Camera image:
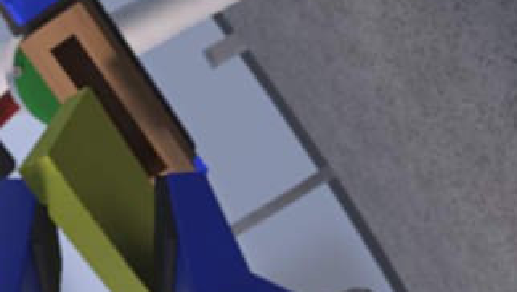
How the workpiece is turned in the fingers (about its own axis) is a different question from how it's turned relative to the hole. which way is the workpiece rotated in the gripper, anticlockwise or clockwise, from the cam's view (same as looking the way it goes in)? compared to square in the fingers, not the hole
anticlockwise

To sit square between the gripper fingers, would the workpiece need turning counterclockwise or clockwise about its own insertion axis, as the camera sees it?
Clockwise

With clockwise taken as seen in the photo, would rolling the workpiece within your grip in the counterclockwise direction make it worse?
Yes

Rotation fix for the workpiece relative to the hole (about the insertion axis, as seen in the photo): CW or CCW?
CCW

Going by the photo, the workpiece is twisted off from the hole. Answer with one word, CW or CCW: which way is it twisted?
CW

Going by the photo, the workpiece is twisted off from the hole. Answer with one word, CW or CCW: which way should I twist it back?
CCW

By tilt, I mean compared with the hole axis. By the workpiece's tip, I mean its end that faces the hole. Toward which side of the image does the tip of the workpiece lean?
Right

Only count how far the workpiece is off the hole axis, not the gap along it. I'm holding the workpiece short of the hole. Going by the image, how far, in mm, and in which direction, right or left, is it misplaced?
5.6 mm, right

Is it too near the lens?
No
